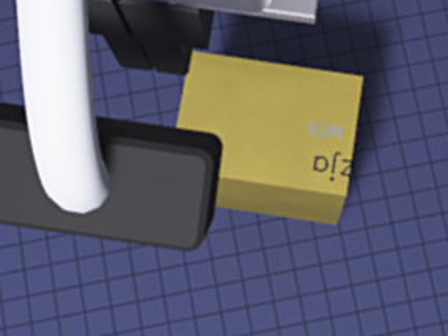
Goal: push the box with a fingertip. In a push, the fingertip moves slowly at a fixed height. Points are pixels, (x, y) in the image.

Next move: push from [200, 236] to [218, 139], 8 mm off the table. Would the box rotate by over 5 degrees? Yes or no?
Yes
